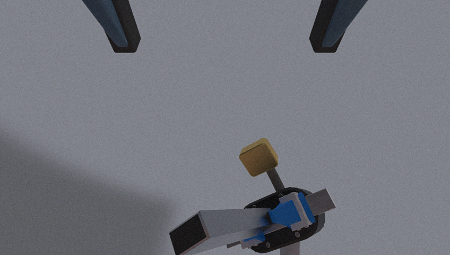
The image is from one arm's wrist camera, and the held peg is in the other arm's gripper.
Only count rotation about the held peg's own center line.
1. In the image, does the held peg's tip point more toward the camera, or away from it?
Toward
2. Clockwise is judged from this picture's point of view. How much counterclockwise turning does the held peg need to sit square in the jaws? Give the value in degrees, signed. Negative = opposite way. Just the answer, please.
-8
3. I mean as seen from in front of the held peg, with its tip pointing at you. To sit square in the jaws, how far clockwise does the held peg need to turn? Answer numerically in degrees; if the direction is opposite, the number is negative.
8
